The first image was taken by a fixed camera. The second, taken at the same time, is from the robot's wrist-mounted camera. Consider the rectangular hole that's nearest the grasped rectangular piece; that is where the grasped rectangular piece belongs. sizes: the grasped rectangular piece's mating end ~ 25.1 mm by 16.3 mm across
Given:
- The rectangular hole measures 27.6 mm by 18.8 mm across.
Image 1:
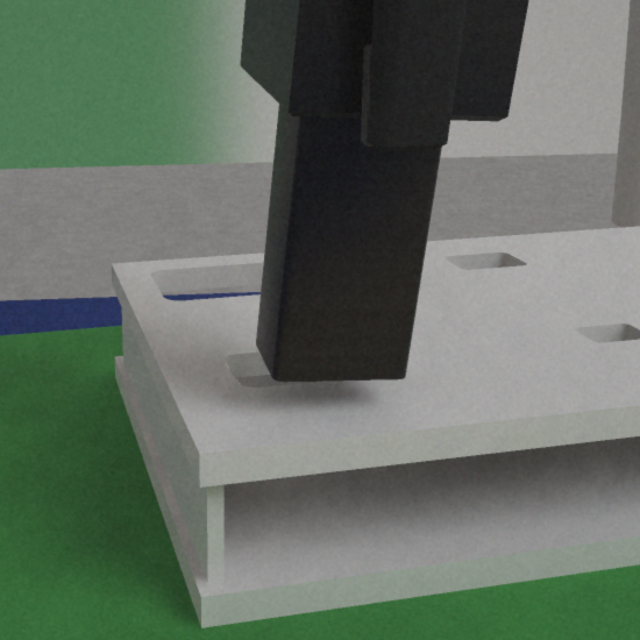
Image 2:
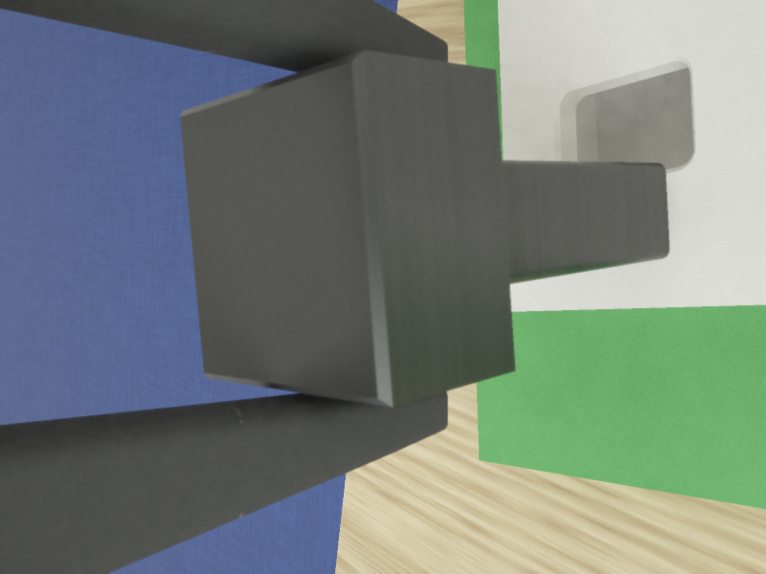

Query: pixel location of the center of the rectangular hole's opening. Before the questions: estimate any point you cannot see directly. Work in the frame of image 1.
(298, 362)

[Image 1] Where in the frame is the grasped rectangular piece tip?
(329, 359)

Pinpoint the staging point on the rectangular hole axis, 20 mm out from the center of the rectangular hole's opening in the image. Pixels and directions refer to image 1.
(299, 268)

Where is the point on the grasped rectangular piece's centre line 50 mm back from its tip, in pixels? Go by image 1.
(362, 94)

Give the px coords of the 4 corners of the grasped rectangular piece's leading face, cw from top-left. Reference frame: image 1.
(253, 340), (378, 338), (408, 379), (274, 382)

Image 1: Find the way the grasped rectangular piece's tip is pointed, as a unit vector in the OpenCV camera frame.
[-0.06, 0.94, 0.35]

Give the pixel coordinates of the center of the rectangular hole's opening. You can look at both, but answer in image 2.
(618, 126)

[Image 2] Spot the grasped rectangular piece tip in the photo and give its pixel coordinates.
(600, 215)

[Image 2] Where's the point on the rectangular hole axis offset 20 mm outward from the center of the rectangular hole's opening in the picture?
(551, 110)

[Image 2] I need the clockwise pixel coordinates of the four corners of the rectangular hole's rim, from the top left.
(556, 93), (686, 55), (691, 164), (559, 187)

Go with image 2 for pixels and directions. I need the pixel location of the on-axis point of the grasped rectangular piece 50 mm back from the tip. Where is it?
(404, 230)

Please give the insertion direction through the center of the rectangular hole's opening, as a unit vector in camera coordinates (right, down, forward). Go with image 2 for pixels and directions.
[0.76, 0.00, 0.65]

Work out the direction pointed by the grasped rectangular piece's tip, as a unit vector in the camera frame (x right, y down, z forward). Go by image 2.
[0.72, -0.10, 0.69]

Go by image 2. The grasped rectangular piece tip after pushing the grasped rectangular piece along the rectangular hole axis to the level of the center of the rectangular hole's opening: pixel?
(624, 218)

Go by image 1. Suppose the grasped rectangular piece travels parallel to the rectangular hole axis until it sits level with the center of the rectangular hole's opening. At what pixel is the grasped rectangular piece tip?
(328, 396)

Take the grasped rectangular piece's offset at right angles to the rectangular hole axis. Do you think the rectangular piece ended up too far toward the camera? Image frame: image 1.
Yes

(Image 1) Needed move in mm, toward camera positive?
-16 mm

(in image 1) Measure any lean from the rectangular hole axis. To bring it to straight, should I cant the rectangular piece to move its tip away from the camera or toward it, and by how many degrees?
Tip toward the camera, 4.7°

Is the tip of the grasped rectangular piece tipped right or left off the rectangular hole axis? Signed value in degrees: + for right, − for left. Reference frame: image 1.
-5.0

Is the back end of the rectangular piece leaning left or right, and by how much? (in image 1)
Right, 5.0°

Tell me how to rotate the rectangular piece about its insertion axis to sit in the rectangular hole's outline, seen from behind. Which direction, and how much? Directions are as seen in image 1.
Counterclockwise, 2.6 degrees

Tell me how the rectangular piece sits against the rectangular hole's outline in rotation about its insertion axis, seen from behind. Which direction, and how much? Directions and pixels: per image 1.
Clockwise, 2.6 degrees

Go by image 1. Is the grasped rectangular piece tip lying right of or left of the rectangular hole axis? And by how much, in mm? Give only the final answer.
right, 6 mm

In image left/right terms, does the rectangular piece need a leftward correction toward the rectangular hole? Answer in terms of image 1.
Yes

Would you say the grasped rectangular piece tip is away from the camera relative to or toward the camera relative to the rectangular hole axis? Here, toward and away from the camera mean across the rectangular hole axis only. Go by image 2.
toward

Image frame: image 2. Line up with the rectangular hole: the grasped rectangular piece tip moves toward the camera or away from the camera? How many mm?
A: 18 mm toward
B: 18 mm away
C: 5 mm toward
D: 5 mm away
D
